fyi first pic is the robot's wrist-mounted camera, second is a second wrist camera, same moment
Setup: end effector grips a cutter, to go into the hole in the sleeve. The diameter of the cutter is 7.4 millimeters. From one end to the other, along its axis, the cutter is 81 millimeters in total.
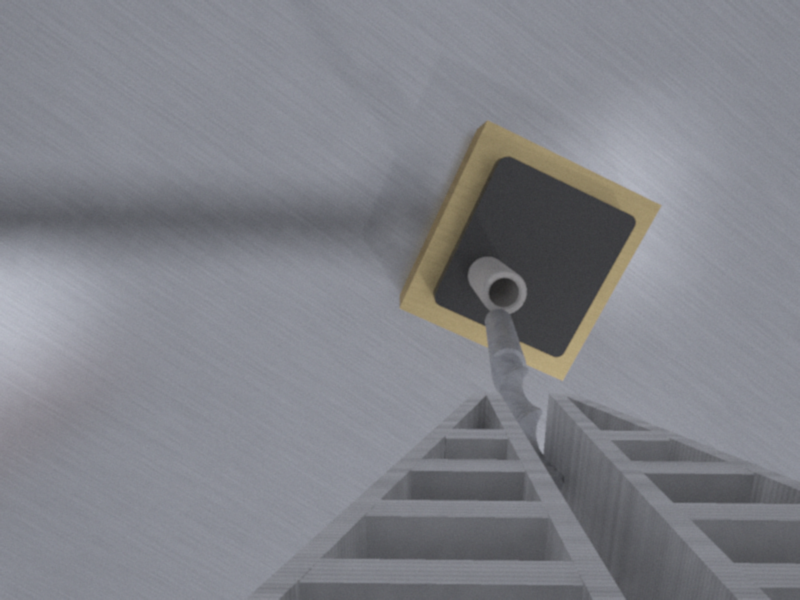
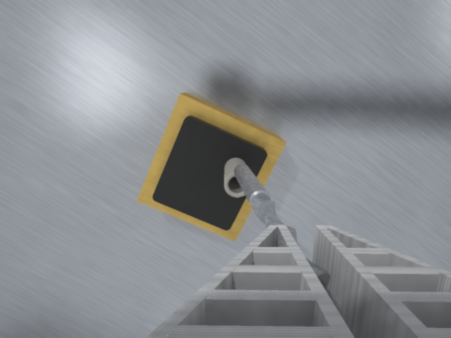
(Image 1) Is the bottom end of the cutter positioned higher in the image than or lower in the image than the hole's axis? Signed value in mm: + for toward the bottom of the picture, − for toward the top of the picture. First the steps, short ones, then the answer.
Leading end at (498, 320), hole at (504, 293)
Gap along the axis ≈ 2.1 mm
Pushed straight in, it lands at (496, 318)
Its miss has a component of 26.0 px toward the bottom of the picture
Scale that way ≈ 3.44 px/mm
Offset = 26.0 / 3.44 = 7.6 mm
=> 7.6
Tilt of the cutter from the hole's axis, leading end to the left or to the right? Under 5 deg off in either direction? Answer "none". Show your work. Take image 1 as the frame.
Leading end at (498, 320)
50 mm back along its center line: (514, 391)
If it were straight, that would be at (551, 393)
The difference has a component of 36.5 px to the left
At about 5.53 px/mm, that's 36.5 / 5.53 = 6.6 mm
Its tail end leans asin(6.6 / 50) = 8° that way, so its leading end points to the right
=> right
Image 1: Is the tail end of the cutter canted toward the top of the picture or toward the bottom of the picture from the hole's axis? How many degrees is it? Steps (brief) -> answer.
Leading end at (498, 320)
50 mm back along its center line: (514, 391)
If it were straight, that would be at (551, 393)
The difference has a component of 0.7 px toward the top of the picture
At about 5.17 px/mm, that's 0.7 / 5.17 = 0.1 mm
Its tail end leans asin(0.1 / 50) = 0° that way
=> 0 deg
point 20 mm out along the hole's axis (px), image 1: (521, 310)
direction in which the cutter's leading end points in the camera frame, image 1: [0.14, -0.22, 0.97]
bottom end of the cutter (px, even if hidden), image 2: (241, 171)
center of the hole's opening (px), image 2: (237, 185)
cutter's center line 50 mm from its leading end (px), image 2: (271, 217)
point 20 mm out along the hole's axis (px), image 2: (239, 201)
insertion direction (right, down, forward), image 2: [0.00, -0.27, 0.96]
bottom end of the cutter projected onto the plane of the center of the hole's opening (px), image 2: (241, 169)
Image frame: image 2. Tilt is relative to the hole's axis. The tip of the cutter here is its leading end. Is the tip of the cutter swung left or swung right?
It's swung left.
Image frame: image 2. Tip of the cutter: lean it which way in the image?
Right
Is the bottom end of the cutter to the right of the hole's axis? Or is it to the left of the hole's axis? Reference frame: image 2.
right
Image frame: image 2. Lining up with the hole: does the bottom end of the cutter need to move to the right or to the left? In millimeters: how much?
left, 2.8 mm
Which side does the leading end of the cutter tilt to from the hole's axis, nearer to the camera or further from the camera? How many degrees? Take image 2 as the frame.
nearer, 1 deg
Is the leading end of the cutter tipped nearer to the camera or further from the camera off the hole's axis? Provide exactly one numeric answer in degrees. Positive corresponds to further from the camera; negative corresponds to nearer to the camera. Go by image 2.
-1
